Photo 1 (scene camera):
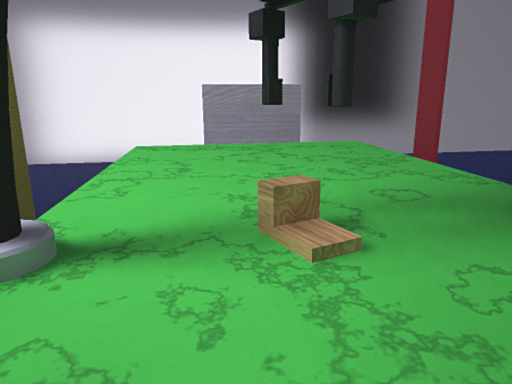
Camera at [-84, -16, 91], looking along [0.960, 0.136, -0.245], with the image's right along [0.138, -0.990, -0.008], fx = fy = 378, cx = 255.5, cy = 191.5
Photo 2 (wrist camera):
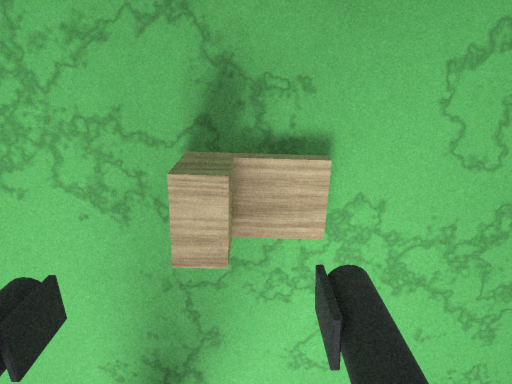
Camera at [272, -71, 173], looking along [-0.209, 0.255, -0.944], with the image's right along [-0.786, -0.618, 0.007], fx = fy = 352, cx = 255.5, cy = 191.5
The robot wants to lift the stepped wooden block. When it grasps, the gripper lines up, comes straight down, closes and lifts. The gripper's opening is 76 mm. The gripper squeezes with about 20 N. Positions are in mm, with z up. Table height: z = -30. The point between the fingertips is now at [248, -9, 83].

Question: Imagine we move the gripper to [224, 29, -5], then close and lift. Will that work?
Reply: No.

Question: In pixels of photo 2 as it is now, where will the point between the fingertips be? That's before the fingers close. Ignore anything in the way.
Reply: [211, 267]

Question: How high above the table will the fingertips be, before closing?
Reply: 25 mm
